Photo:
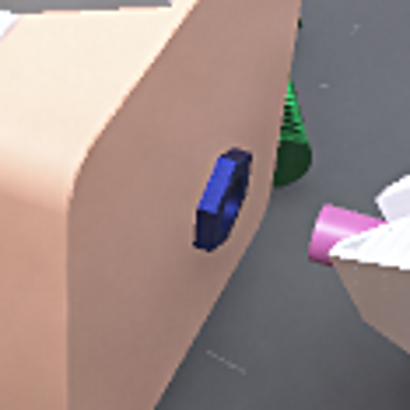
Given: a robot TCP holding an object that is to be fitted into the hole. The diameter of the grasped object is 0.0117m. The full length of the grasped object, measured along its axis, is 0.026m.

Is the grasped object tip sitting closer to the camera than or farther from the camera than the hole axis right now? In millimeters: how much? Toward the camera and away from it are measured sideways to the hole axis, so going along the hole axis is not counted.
Can't tell exactly from this view: somewhere between 3 mm closer and 11 mm farther. A closer look or another angle would help.
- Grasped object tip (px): [316, 232]
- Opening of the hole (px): [232, 203]
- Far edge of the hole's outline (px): [238, 205]
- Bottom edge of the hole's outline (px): [222, 231]
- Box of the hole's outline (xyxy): [220, 174, 244, 231]
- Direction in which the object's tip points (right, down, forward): [-0.92, -0.30, 0.27]
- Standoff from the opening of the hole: 17 mm
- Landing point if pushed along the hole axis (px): [238, 205]
